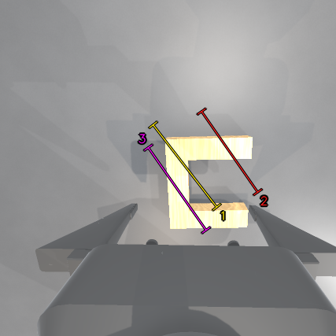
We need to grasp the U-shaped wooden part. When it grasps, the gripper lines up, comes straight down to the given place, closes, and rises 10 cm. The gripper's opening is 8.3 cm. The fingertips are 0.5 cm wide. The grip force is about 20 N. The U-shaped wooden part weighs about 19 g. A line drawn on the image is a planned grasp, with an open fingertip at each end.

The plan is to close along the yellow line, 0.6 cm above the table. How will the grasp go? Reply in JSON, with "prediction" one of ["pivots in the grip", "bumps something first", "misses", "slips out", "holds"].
{"prediction": "bumps something first"}
